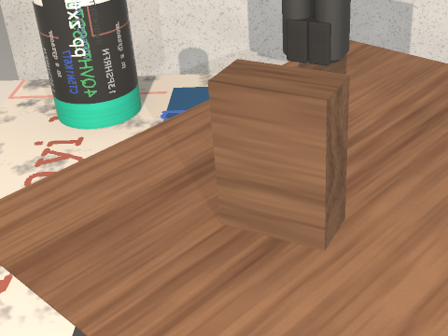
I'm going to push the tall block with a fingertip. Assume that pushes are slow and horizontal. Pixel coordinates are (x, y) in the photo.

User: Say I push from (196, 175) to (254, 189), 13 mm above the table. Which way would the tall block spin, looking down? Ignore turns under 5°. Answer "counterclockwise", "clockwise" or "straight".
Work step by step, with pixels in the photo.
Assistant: In the photo, it goes mostly right.
The center of mass is at (280, 154). Projected to the push's height, it's at (281, 195).
The push's line passes through the center of mass.
Pushing right, through the center of mass, slides it with almost no turn.
Answer: straight
